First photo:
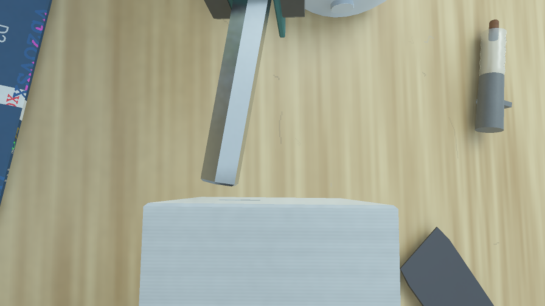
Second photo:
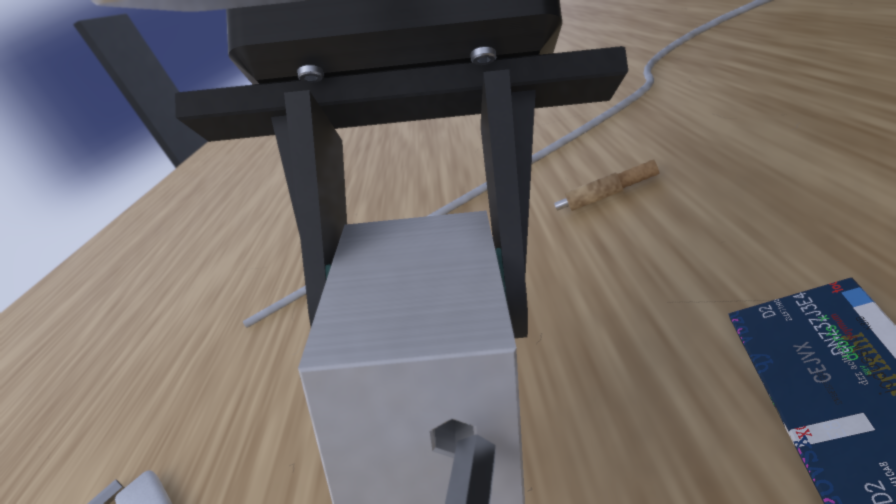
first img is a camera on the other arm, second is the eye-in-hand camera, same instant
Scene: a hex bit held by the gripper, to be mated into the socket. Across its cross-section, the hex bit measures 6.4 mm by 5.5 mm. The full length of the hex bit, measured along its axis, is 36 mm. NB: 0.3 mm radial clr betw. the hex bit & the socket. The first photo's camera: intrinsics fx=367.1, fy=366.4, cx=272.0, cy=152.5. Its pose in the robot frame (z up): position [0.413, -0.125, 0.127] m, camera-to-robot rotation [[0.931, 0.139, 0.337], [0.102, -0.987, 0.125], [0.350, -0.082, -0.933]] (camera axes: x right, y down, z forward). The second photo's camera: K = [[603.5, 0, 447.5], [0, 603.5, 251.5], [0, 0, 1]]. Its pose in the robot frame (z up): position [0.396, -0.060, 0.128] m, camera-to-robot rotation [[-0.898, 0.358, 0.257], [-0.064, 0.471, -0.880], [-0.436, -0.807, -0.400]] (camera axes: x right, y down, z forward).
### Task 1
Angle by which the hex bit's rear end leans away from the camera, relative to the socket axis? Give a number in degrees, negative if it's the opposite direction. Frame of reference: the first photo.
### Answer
-5.4

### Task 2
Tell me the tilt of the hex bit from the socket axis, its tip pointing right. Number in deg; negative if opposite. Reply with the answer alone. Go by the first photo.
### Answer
-9.0

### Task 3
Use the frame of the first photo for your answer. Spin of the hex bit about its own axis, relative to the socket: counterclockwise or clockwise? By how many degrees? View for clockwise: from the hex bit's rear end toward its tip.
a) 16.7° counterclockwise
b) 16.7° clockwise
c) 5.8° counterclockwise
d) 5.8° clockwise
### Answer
d
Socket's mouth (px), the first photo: [238, 200]
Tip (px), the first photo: [219, 183]
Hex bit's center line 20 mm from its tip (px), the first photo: [241, 61]
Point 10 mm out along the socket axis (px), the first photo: [239, 138]
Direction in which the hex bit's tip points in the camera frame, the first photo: [-0.18, 0.98, -0.02]
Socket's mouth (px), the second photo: [454, 439]
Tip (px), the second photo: [476, 450]
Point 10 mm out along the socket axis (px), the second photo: [456, 492]
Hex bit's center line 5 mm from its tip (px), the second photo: [472, 474]
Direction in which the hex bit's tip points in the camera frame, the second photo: [0.15, -0.38, 0.91]
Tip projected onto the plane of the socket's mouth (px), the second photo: [475, 437]
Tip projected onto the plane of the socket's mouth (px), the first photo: [218, 199]

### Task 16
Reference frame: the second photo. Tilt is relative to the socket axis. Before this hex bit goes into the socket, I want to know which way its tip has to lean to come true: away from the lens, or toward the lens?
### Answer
Toward the lens

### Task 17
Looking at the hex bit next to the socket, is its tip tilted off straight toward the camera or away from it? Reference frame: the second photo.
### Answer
Its tip is tilted off away from the camera.
